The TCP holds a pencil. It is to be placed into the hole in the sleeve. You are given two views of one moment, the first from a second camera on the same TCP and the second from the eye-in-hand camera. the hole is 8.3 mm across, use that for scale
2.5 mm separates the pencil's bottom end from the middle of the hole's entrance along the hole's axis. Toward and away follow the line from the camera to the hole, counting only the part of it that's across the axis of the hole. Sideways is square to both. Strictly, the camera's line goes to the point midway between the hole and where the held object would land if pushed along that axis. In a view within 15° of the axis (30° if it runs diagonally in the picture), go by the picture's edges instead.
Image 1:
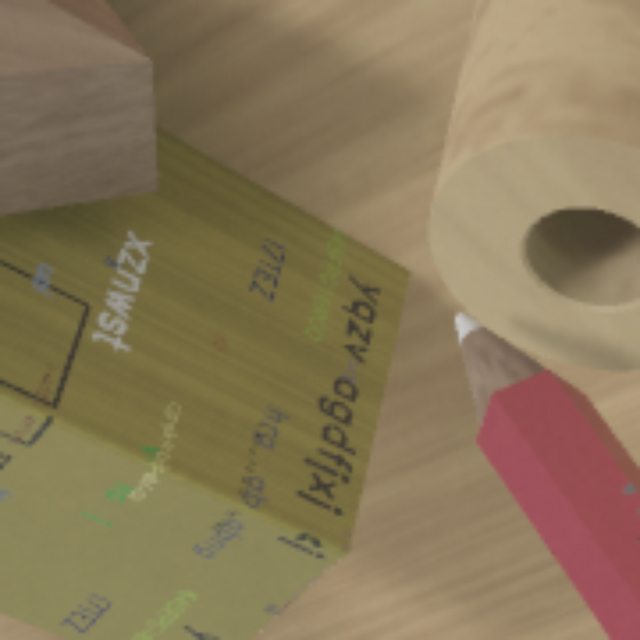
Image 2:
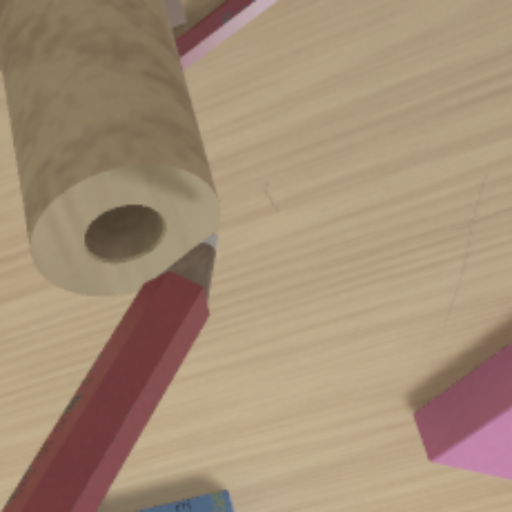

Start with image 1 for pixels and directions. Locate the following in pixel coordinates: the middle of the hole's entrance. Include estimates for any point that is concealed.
(593, 261)
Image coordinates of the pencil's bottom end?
(460, 317)
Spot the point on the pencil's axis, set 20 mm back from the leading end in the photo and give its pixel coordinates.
(605, 523)
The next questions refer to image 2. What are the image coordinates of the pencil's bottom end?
(214, 235)
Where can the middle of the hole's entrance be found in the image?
(124, 234)
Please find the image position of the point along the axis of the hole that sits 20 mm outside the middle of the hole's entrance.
(156, 385)
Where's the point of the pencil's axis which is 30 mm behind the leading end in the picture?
(92, 438)
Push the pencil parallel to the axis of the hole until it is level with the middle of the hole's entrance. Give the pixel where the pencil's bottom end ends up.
(210, 218)
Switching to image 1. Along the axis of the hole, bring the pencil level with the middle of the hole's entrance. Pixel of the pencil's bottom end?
(466, 289)
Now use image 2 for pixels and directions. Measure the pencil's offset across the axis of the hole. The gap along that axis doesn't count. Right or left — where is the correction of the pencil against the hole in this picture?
Left
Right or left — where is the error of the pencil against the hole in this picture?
Right
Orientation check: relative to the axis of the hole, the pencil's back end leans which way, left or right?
left
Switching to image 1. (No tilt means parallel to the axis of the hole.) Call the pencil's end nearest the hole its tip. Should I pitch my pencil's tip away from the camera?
No.
